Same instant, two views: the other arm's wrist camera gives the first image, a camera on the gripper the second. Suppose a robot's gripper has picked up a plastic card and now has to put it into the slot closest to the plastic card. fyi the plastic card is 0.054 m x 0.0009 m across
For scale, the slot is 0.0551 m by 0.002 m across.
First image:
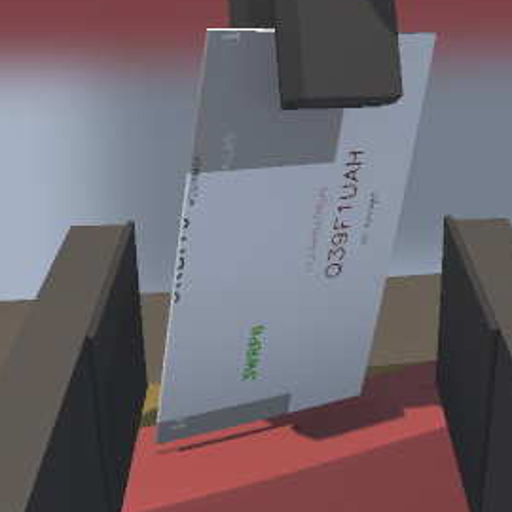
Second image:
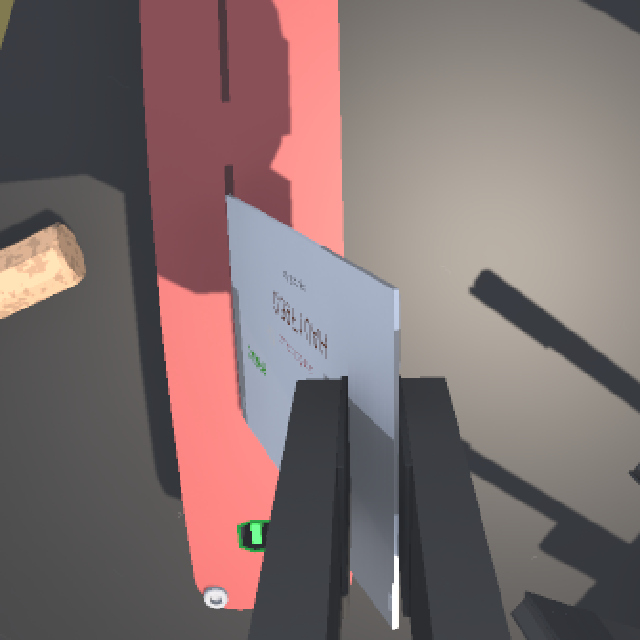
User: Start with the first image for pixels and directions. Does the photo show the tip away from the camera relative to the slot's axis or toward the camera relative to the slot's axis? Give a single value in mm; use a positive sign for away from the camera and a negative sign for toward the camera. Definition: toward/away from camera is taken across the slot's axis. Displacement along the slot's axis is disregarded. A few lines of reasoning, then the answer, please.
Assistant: The first image: tip at (263, 418), slot at (285, 424)
The second image: tip at (235, 309), slot at (235, 283)
Let g be the gap along the axis, d the offset away from the first image's camera, and s the offset to the right in the first image
s ≈ -4.7 mm
In the first image it looks 1.5 mm out along the axis: 0.95 g + 0.31 d = 1.5
In the second image it looks 1.7 mm across the axis (right is positive): -0.97 d + 0.26 s = 1.7
Solving: g = 2.6 mm, d = -3.0 mm
=> -3.0
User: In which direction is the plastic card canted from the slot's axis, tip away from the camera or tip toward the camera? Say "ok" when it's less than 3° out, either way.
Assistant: Away
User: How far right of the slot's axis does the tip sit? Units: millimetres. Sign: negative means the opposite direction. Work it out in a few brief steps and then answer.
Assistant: Tip at (263, 418), slot at (285, 424)
Gap along the axis ≈ 2.5 mm
Pushed straight in, it lands at (264, 429)
Its miss has a component of 21.4 px left
Scale that way ≈ 4.54 px/mm
Offset = 21.4 / 4.54 = 4.7 mm
=> -4.7
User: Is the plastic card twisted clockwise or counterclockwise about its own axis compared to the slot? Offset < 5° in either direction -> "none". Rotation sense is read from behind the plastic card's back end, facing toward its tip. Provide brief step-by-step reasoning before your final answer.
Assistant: Across its tip, its midline runs from (161, 442) to (354, 395)
Matched to the slot, that would run from (161, 442) to (354, 395)
So it's rolled about 0°
=> none
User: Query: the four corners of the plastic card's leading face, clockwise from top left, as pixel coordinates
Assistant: (160, 441), (353, 394), (355, 396), (162, 444)
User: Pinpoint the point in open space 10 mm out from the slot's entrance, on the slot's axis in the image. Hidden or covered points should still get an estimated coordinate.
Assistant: (283, 381)
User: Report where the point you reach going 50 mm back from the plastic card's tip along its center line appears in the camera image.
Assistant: (300, 207)
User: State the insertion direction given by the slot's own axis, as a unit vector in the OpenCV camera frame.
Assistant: [0.03, 1.00, 0.07]
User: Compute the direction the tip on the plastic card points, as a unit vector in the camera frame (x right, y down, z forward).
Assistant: [-0.15, 0.93, 0.33]
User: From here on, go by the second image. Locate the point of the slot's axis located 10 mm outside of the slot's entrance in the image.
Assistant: (231, 295)
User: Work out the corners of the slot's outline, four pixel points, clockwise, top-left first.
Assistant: (224, 167), (232, 167), (247, 390), (239, 391)
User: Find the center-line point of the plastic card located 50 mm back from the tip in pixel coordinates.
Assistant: (307, 386)
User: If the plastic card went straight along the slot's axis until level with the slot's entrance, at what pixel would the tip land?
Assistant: (236, 306)
